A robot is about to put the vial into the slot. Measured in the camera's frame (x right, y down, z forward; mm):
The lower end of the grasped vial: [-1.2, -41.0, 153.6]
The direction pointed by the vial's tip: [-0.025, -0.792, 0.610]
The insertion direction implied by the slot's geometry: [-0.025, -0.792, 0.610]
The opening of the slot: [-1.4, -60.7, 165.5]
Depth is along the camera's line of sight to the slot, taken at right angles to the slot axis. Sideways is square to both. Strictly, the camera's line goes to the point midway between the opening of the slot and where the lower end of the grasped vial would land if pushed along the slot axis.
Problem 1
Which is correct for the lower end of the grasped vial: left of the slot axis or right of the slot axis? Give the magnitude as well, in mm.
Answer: 0 mm

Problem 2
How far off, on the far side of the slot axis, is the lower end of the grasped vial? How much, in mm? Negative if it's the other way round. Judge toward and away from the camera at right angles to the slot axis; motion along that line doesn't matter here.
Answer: 3

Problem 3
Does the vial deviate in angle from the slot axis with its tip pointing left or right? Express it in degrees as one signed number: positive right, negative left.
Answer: 0
